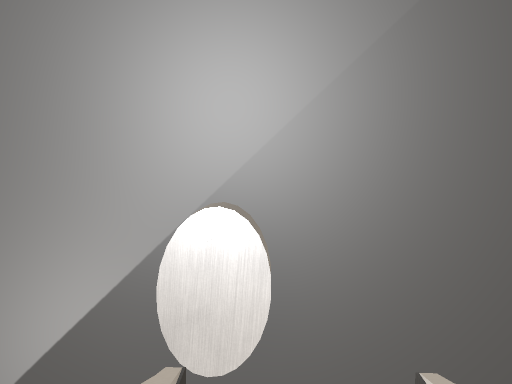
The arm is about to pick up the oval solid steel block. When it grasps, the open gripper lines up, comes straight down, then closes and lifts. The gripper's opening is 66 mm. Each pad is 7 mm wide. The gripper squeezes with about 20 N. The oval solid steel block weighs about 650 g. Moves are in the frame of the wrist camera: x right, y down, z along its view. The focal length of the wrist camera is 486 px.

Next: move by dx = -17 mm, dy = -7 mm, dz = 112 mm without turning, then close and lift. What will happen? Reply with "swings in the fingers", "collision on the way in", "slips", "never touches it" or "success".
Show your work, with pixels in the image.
Open fingertips: (183, 281) and (310, 283)
Their height above the table: 1 mm
Way in: a finger hits the oval solid steel block at (175, 286).
Answer: collision on the way in

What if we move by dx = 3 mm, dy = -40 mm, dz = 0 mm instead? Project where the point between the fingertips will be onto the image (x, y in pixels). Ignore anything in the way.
(311, 243)

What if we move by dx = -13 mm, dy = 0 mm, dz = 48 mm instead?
(256, 332)

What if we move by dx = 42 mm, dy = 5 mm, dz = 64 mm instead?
(386, 334)

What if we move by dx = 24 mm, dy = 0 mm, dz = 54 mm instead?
(346, 328)

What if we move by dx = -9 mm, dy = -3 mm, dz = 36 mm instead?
(266, 334)
